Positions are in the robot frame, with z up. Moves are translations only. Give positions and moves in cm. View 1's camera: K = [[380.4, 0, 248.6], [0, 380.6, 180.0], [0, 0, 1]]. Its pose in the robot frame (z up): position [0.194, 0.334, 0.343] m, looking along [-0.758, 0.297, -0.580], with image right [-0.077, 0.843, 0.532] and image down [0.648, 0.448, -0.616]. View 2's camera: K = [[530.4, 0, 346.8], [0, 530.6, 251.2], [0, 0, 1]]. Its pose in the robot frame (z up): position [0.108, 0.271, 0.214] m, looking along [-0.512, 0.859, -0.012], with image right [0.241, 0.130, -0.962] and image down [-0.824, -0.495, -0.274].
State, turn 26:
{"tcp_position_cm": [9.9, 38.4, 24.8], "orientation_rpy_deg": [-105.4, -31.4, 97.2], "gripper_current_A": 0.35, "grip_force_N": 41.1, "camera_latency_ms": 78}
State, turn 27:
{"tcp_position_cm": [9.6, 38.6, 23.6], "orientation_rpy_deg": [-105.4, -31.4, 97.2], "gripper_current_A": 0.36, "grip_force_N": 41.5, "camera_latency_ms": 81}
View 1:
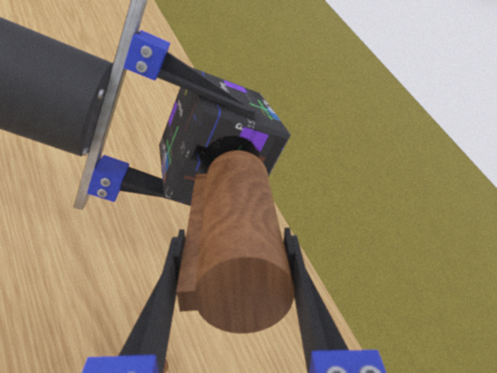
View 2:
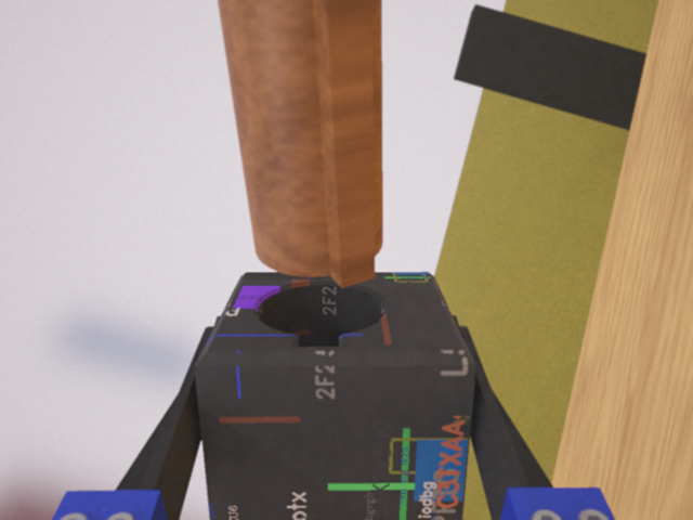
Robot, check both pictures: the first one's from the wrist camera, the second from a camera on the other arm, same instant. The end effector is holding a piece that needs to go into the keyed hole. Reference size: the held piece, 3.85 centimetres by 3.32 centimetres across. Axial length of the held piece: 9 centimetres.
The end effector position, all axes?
[9.6, 38.6, 23.6]
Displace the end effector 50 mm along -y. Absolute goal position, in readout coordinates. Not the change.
[9.6, 33.6, 23.6]
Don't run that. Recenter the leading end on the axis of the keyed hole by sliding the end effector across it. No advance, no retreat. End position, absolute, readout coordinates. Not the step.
[9.6, 38.6, 23.6]
